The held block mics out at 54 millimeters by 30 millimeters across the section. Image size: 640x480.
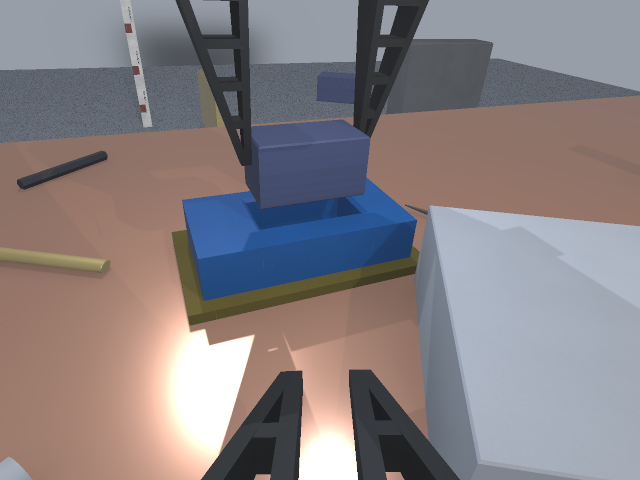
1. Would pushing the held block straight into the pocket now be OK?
Yes. It's lined up and straight, so guide it straight in.
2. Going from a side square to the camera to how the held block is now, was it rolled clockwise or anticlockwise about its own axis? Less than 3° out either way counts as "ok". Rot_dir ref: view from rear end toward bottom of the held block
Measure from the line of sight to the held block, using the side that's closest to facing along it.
anticlockwise
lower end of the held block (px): (304, 189)
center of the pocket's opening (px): (303, 205)
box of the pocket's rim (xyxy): [245, 186, 362, 227]
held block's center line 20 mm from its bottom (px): (305, 152)
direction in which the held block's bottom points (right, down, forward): [-0.04, 0.85, 0.53]
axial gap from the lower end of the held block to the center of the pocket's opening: 9.0 mm
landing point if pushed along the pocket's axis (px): (303, 205)
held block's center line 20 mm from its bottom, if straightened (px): (305, 152)
